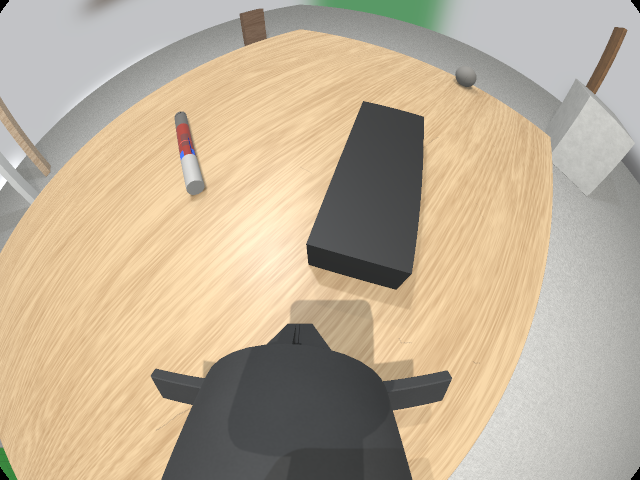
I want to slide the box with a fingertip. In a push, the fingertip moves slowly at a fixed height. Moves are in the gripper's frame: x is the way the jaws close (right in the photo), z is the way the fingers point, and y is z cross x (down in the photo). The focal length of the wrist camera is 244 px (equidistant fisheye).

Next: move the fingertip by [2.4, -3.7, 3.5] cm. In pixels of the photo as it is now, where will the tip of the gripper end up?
[339, 248]

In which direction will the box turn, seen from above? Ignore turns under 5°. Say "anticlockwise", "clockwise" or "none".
none
